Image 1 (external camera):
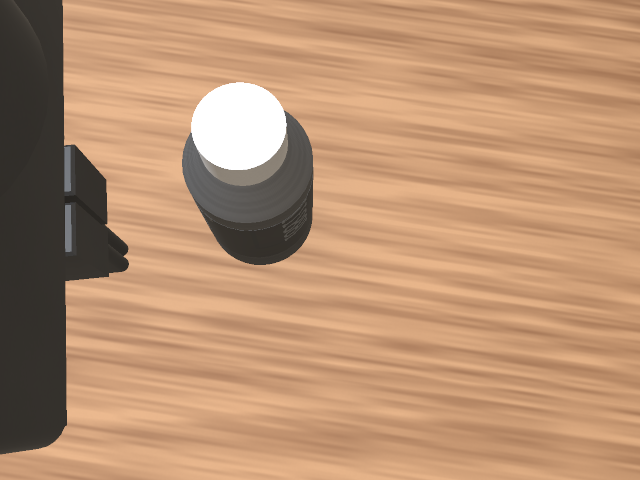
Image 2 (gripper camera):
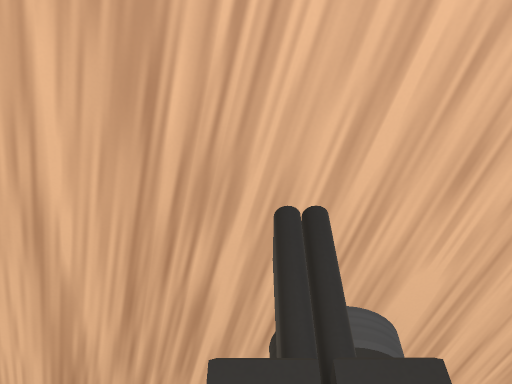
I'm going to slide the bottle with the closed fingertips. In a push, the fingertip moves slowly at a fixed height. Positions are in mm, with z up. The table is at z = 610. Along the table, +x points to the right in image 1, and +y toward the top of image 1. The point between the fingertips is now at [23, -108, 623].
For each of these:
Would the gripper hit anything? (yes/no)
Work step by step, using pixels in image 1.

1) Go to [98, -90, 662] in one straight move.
Path of the gripper's tip: [104, 259] to [286, 184]
Height above the table: 13 mm to 52 mm
After 33 mm, a finger hits the bottle at [181, 162].
Answer: yes
